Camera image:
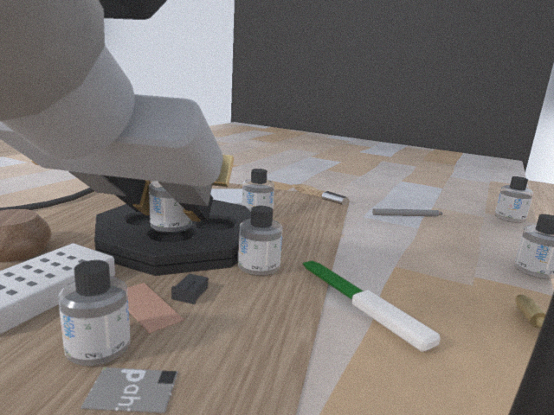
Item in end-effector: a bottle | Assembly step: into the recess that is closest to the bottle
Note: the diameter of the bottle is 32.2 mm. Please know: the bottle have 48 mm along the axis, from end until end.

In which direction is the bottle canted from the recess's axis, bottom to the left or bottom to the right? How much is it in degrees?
0°
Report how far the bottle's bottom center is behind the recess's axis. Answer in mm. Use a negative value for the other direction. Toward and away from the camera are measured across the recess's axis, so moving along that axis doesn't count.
-0.5
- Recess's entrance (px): (171, 233)
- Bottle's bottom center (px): (171, 226)
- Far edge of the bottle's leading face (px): (171, 220)
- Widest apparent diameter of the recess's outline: 43 px
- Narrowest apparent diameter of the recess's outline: 16 px
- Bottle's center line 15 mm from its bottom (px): (171, 208)
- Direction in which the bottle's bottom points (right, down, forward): [-0.06, 0.94, 0.32]
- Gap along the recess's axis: 6.1 mm
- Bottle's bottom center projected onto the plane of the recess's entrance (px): (171, 233)
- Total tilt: 0°
